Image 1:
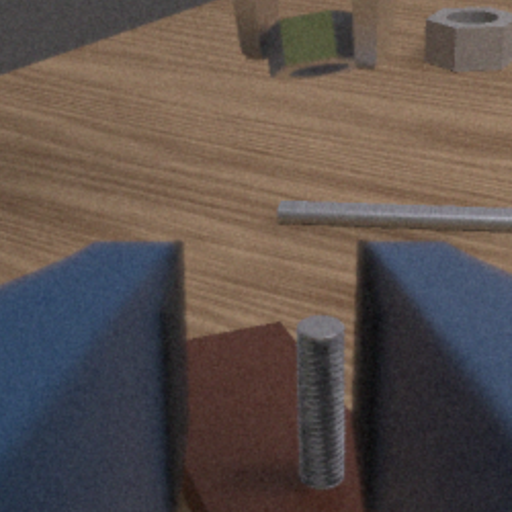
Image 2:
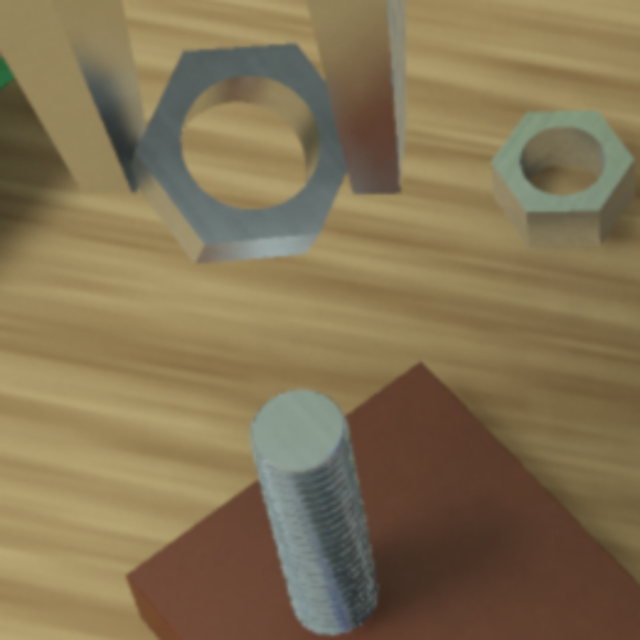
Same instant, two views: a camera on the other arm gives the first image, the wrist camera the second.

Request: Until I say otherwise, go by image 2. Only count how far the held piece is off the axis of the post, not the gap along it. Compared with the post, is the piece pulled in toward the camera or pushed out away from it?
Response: Pulled in
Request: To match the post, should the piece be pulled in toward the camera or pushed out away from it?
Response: Pushed out
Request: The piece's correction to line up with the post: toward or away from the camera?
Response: Away
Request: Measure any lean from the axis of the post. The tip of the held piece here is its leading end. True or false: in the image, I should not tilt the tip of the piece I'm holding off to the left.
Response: True
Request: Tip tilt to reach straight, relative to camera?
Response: 25° toward the camera.
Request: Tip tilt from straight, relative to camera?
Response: 25° away from the camera.
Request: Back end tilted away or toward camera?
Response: toward
